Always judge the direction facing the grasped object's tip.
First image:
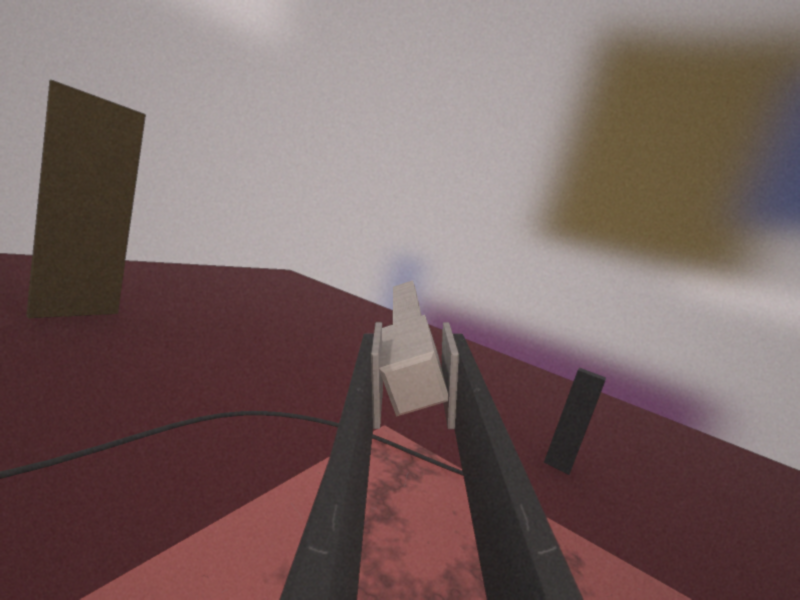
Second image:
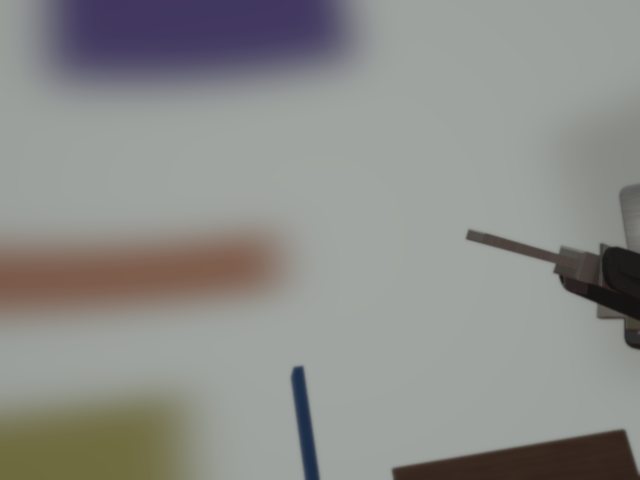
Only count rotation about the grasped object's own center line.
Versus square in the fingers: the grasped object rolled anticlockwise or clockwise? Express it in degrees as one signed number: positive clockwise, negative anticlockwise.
18

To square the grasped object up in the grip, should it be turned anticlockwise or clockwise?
anticlockwise
